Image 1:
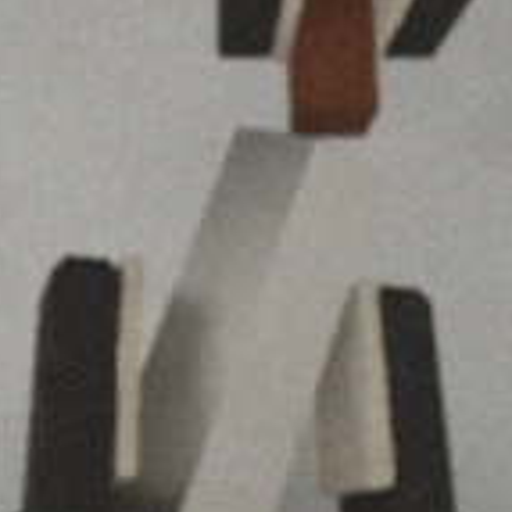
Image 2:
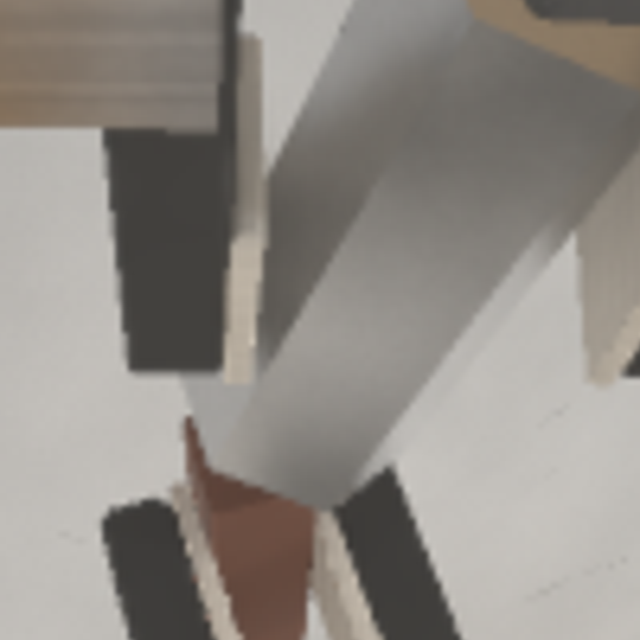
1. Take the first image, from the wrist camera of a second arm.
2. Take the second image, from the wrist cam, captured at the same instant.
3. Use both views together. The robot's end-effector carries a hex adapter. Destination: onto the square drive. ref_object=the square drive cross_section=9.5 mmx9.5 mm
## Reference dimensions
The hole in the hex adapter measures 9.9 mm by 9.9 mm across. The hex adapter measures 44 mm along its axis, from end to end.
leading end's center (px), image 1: (305,164)
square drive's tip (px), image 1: (332,123)
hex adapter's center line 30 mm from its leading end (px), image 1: (215,413)
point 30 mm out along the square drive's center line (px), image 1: (345,384)
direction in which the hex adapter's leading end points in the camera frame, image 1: [0.36, -0.90, 0.25]
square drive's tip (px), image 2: (250,451)
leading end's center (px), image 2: (289,409)
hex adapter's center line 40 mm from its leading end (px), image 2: (534,21)
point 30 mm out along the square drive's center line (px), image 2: (249,234)
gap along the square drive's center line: 5.0 mm
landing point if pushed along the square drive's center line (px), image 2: (287,439)
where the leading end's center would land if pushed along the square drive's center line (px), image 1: (304,124)
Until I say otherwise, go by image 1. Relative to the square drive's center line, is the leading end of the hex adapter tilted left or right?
right
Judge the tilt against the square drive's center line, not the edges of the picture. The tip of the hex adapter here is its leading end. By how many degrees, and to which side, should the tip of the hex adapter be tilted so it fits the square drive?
21° to the left
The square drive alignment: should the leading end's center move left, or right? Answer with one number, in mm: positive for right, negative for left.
3.3
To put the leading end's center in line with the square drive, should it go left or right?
right
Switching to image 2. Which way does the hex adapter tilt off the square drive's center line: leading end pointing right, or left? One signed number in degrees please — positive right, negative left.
-20
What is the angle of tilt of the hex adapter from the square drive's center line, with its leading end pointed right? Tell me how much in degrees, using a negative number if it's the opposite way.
-20
